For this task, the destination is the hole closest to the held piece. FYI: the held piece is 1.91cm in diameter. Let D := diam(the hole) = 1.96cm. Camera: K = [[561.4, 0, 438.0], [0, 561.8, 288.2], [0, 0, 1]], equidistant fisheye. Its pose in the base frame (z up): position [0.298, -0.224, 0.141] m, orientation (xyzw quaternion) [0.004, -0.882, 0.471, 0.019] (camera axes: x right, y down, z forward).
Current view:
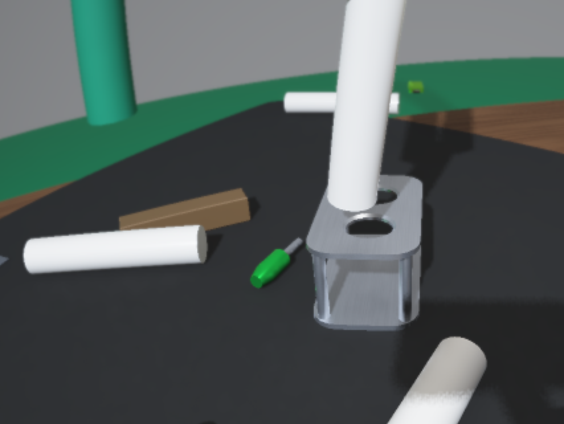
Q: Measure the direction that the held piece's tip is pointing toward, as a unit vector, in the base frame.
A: [0.14, -0.11, -0.98]
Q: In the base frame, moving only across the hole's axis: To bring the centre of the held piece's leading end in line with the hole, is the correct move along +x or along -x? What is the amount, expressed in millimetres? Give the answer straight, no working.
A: -x, 5.9 mm
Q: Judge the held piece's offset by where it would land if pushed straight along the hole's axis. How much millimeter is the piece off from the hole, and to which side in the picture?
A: 6.6 mm to the left
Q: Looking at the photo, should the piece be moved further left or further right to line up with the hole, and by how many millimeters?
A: Further right, 6.6 mm
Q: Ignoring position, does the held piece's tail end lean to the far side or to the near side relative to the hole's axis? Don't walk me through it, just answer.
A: Near side
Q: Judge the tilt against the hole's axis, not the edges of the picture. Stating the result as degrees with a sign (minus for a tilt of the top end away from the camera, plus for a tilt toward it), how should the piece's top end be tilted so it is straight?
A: -7.1°
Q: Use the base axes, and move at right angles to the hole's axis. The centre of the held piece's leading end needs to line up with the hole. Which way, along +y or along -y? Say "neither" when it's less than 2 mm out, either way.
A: -y
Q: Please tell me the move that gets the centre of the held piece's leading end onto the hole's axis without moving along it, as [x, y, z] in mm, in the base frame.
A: [-5.9, -6.0, 0.0]
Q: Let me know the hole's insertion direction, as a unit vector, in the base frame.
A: [0.00, 0.00, -1.00]
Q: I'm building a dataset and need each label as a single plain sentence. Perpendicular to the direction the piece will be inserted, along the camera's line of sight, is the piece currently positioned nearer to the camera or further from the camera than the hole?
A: It is positioned nearer to the camera.
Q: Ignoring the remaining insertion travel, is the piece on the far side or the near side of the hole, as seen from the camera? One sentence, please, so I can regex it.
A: It is on the near side.
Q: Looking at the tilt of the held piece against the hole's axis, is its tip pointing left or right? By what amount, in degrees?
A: Left, 7.1 degrees
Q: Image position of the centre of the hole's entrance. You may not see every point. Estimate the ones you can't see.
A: (369, 225)
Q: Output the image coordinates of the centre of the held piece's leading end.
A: (351, 197)
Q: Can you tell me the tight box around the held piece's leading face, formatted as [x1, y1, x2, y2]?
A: [327, 185, 376, 211]
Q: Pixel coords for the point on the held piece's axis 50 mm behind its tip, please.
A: (366, 75)
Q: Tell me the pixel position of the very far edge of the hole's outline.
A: (368, 214)
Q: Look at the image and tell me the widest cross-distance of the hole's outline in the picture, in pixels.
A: 48 px
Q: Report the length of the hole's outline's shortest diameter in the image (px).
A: 22 px
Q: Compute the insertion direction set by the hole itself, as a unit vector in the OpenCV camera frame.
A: [-0.04, 0.83, 0.56]
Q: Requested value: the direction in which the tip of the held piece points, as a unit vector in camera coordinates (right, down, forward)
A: [-0.18, 0.75, 0.63]
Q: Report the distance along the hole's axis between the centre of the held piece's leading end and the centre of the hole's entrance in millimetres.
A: 15.0 mm
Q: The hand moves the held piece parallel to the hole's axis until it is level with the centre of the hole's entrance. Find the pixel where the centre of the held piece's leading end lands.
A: (353, 231)
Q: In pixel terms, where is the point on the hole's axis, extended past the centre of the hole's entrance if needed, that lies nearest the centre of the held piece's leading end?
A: (368, 191)
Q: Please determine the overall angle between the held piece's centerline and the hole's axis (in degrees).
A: 10.1 degrees
